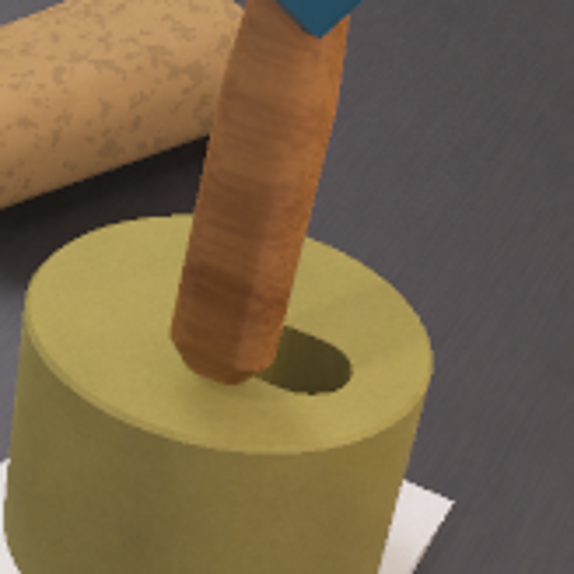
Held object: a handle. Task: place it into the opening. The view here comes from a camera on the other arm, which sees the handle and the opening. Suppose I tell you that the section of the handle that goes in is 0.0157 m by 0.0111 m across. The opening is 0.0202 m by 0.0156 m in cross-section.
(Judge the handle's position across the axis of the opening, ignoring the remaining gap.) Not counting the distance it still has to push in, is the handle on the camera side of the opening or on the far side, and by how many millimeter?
On the camera side, 10.5 mm.

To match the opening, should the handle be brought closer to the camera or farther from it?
Farther

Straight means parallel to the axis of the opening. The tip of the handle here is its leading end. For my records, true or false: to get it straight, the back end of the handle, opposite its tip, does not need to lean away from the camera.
True

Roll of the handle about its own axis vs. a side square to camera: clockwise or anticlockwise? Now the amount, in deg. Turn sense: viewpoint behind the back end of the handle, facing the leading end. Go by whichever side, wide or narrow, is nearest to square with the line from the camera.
17.2° clockwise

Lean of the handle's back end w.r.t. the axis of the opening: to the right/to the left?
right

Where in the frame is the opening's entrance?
(287, 357)

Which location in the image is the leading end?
(216, 369)

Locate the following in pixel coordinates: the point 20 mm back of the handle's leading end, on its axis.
(244, 245)

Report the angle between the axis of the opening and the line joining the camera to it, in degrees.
56.0

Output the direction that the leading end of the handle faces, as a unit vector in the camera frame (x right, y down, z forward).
[-0.19, 0.88, 0.44]

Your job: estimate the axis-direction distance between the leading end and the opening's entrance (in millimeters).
2.8

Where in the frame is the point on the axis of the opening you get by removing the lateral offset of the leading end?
(290, 342)

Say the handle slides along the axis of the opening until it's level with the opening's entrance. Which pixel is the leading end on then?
(213, 384)
